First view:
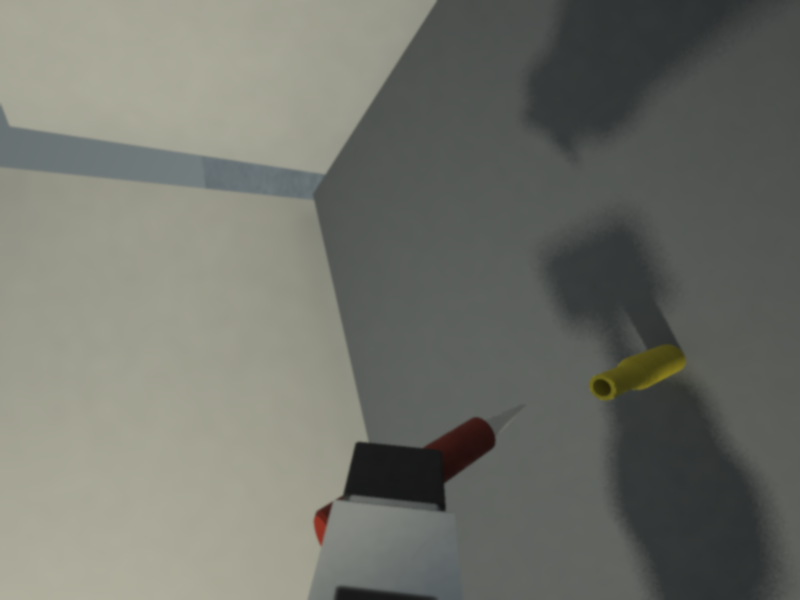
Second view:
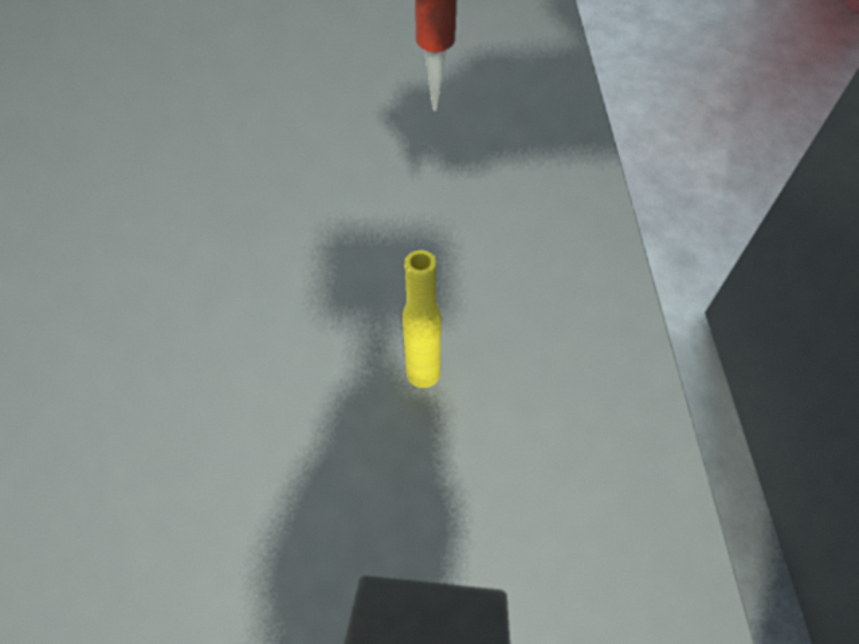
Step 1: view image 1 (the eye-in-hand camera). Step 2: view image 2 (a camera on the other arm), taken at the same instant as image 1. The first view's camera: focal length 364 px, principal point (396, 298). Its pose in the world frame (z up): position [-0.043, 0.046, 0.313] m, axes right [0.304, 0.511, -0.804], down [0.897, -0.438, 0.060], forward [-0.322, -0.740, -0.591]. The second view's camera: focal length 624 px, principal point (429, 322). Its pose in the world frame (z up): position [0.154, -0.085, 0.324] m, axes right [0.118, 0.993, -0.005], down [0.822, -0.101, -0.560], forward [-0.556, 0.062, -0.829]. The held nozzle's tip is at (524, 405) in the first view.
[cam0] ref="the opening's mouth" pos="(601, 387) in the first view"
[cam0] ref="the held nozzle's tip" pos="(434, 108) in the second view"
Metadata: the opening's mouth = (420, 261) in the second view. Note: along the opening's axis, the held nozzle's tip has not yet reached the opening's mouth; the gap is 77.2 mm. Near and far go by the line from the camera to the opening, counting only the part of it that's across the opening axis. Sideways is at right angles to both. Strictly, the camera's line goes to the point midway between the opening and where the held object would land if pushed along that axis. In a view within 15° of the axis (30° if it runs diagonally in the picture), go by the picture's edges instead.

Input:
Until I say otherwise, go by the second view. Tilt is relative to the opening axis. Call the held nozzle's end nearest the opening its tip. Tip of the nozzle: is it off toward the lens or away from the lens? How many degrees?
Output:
Away from the lens, 7°
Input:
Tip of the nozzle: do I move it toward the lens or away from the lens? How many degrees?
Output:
Toward the lens, 7°
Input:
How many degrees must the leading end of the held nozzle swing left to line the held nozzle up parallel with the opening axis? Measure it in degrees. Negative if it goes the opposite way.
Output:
0
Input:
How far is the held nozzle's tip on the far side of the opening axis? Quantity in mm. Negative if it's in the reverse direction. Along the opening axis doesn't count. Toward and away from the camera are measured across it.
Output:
7.5
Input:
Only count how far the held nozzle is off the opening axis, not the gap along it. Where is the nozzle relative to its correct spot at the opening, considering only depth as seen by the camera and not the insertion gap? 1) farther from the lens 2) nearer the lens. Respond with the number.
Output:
1
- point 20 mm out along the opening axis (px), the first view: (583, 395)
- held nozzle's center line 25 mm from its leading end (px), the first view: (488, 428)
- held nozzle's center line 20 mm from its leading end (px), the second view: (435, 63)
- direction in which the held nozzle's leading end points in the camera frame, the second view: [0.00, 0.45, 0.89]
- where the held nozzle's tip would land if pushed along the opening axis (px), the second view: (434, 249)
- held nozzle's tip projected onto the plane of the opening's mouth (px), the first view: (608, 372)
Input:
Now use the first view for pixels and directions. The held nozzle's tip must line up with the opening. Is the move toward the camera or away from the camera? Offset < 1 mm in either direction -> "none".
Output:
away
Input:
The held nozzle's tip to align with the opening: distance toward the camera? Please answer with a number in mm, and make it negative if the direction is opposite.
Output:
-7.9
